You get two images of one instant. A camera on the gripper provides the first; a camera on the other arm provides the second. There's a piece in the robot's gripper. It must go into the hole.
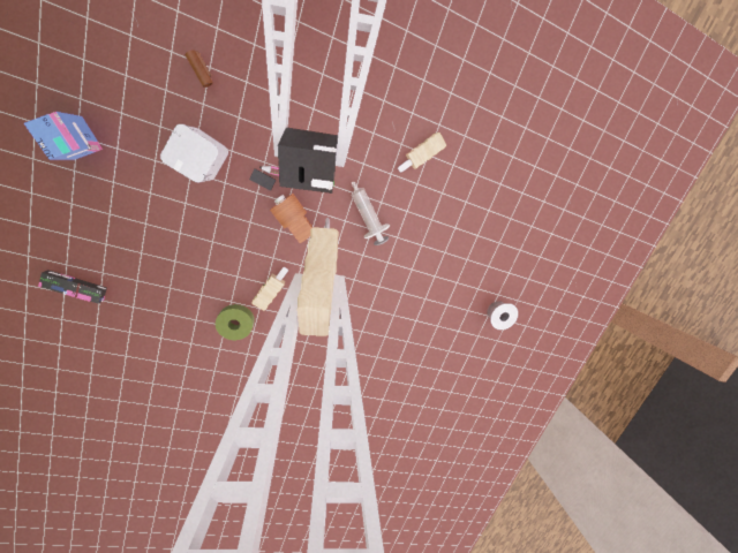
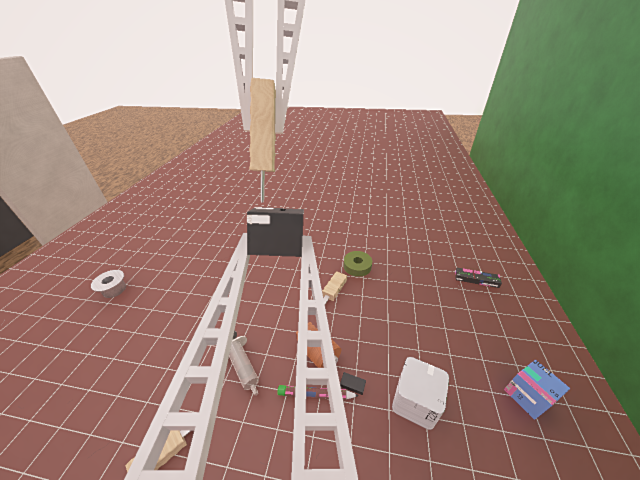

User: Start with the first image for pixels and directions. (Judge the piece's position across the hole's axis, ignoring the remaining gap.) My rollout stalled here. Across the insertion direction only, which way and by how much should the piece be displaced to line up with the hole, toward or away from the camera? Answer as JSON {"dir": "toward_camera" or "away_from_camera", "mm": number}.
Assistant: {"dir": "toward_camera", "mm": 23}
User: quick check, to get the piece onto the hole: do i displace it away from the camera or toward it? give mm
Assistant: toward the camera, 23 mm
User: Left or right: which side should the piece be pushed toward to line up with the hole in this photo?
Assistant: left
